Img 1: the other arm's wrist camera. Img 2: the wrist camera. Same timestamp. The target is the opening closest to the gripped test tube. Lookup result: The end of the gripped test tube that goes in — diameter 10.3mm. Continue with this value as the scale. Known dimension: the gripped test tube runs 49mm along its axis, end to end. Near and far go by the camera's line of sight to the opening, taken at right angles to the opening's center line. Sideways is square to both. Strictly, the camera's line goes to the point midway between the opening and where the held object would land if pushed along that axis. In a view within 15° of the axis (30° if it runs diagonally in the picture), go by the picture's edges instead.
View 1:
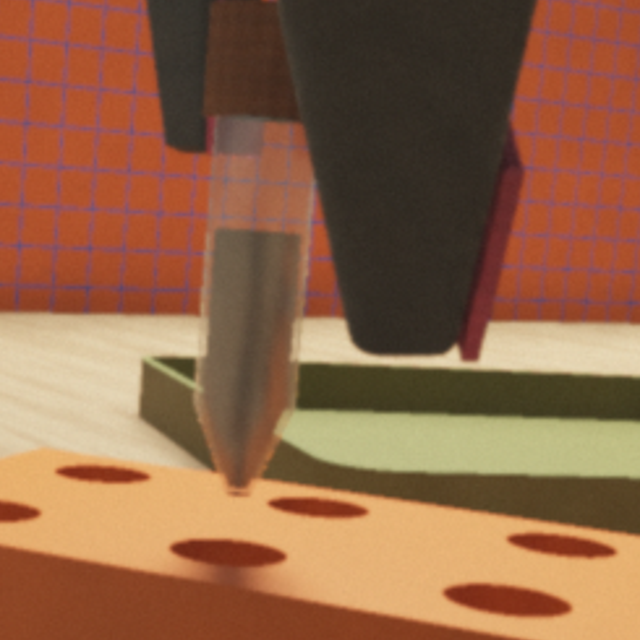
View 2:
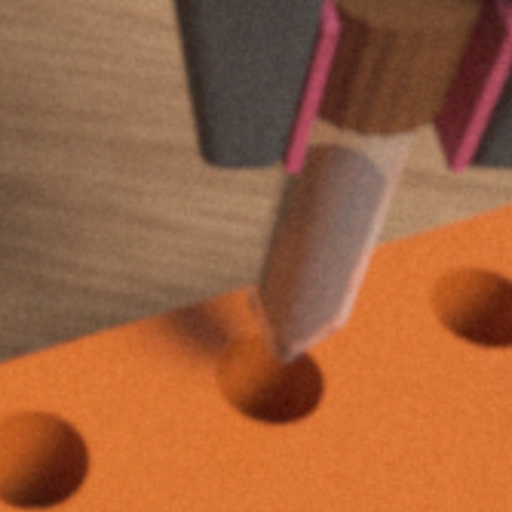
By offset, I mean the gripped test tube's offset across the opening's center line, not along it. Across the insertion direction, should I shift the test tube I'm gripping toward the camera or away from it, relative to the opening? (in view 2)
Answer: I should shift it away from the camera.
